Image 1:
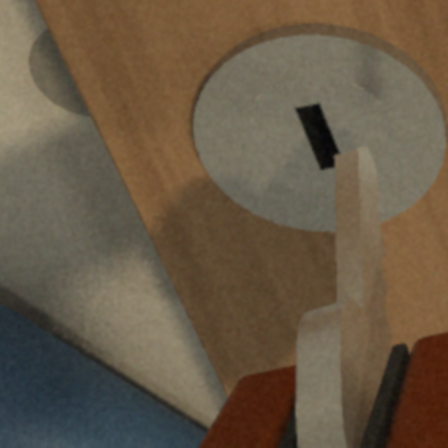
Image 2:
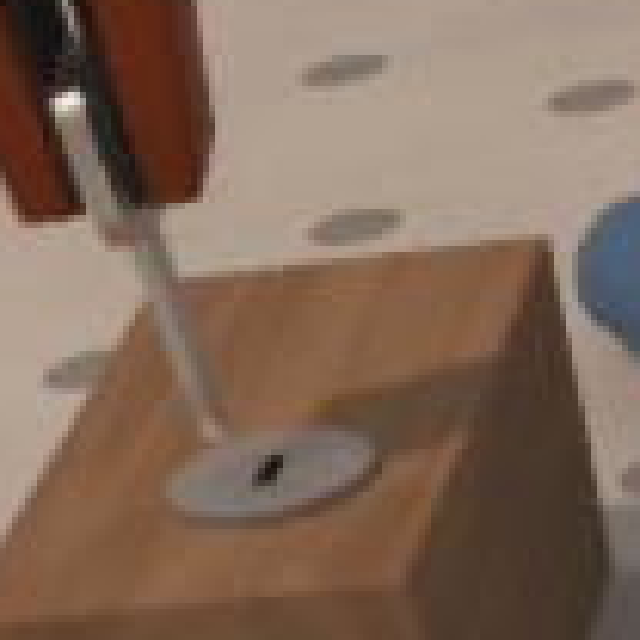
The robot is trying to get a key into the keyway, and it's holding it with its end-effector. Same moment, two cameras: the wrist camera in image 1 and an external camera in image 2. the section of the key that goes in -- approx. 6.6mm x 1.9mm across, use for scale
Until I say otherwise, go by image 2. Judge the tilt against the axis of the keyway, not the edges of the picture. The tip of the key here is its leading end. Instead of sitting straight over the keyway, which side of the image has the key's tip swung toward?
Right

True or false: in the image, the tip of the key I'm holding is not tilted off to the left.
True

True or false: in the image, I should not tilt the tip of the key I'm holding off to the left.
False

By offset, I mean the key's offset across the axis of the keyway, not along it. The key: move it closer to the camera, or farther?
Closer

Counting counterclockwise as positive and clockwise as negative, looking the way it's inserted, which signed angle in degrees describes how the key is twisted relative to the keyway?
2.2°

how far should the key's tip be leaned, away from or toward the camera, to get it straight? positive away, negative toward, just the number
+2.9°

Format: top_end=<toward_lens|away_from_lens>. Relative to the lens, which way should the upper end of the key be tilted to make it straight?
top_end=toward_lens

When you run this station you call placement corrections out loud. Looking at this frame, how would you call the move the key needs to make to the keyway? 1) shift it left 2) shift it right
2

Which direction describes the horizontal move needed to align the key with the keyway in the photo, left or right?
Right
